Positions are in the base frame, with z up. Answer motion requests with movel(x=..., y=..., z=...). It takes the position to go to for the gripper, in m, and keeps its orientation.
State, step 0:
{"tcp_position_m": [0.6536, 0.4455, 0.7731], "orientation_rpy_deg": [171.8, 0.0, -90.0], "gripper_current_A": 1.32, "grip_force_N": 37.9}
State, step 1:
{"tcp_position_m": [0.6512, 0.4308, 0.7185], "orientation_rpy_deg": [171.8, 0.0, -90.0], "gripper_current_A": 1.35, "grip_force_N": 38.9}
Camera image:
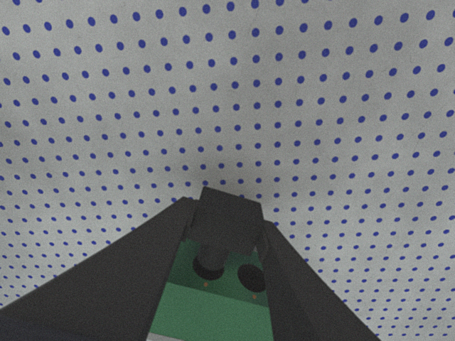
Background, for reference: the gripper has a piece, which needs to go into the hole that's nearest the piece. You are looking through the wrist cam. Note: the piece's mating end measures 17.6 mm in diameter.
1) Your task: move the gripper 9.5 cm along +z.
movel(x=0.6512, y=0.4308, z=0.8135)
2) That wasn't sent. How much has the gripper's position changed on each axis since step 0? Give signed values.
[-0.0024, -0.0147, -0.0546]
